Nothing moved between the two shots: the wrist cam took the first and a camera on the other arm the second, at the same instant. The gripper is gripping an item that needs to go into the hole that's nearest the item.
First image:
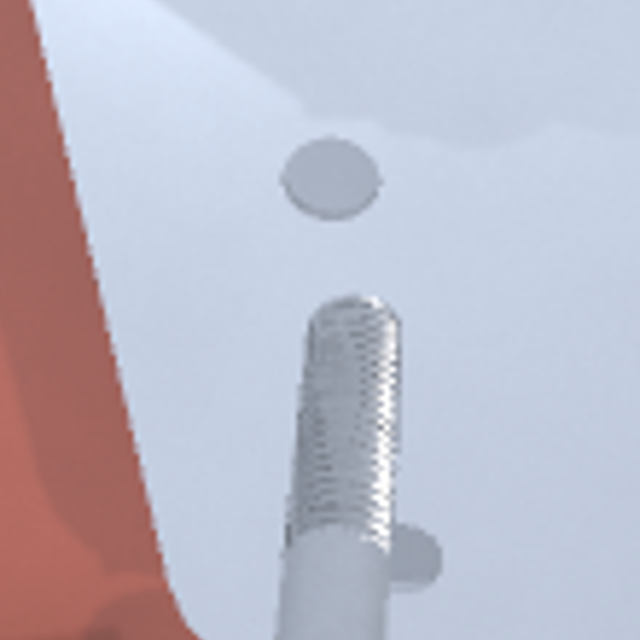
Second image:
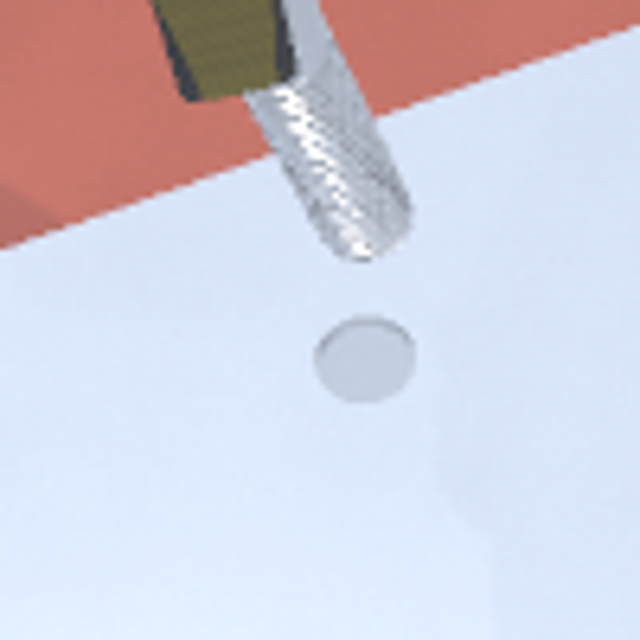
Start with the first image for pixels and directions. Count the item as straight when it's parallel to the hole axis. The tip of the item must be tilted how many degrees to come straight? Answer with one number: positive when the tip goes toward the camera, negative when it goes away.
-8.0°
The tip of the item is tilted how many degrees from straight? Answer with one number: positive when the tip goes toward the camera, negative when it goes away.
+8.0°
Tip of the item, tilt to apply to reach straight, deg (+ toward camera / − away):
-8.0°
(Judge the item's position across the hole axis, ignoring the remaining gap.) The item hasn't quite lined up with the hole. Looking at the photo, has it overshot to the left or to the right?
It has overshot to the right.
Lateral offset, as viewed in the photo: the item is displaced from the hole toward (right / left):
Right
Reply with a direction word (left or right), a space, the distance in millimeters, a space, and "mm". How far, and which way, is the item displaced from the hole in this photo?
right 3.6 mm
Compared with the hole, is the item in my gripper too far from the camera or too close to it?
It's too close to the camera.
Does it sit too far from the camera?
No.
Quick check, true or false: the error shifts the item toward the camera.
True
